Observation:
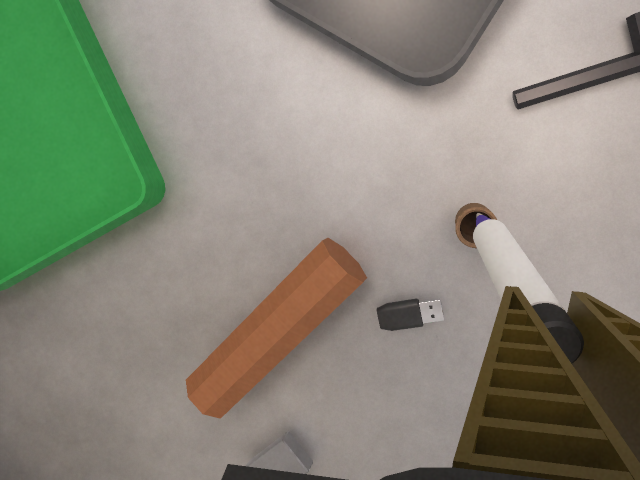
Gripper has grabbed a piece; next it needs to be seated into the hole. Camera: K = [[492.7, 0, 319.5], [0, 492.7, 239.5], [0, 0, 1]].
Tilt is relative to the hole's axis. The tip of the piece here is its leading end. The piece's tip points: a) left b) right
a
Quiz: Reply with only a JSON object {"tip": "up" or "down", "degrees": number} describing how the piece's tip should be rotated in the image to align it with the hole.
{"tip": "down", "degrees": 12}
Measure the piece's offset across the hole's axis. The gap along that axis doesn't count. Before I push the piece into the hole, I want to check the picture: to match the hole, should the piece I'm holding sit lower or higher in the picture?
lower
